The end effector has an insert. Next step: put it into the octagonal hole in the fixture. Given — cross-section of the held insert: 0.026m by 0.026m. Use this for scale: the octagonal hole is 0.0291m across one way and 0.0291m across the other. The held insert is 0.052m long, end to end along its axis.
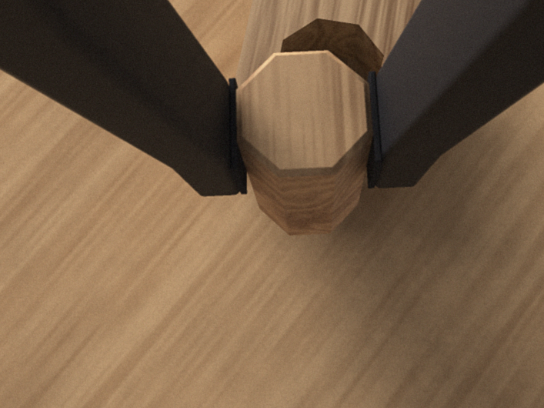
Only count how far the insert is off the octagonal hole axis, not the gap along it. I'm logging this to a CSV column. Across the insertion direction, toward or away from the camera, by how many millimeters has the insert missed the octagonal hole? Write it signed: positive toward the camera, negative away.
36
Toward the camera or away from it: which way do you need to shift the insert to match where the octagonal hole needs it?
Away
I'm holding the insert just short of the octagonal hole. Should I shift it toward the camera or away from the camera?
I should shift it away from the camera.
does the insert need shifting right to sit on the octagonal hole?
yes
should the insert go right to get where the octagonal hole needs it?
yes
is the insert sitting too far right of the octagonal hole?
no
